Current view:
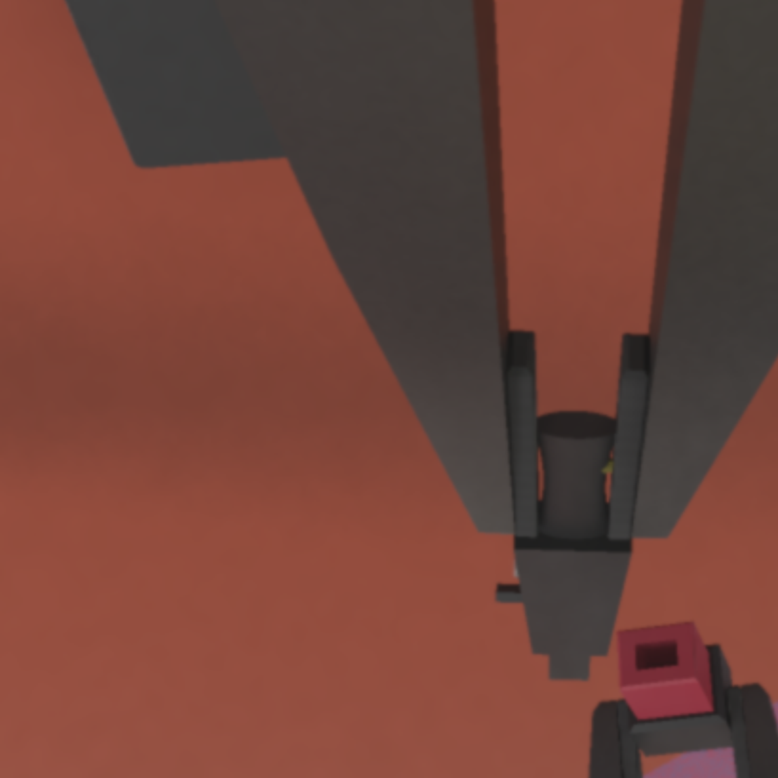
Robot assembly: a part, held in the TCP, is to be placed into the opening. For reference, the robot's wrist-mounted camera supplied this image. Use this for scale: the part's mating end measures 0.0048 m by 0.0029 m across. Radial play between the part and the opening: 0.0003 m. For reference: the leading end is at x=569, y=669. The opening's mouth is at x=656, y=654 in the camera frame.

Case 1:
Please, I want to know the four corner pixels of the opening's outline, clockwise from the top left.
x=634, y=644, x=676, y=639, x=678, y=665, x=636, y=670
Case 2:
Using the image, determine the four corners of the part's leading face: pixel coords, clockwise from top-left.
x=550, y=657, x=589, y=658, x=588, y=681, x=549, y=680
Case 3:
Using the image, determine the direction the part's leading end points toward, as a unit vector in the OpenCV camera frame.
[0.00, 0.45, 0.89]
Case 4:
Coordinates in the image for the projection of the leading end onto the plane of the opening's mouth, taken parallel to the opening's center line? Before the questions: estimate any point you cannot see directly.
x=587, y=694
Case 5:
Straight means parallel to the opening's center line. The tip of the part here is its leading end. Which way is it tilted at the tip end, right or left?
left
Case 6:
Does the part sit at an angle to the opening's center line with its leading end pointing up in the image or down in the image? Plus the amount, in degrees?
Up, 2°
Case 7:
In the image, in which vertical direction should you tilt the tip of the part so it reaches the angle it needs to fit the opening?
Down
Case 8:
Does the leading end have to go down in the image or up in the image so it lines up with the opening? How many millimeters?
Up, 4 mm
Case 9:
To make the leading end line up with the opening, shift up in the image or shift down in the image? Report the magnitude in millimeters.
Up, 4 mm
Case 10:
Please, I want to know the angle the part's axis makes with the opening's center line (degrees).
15°
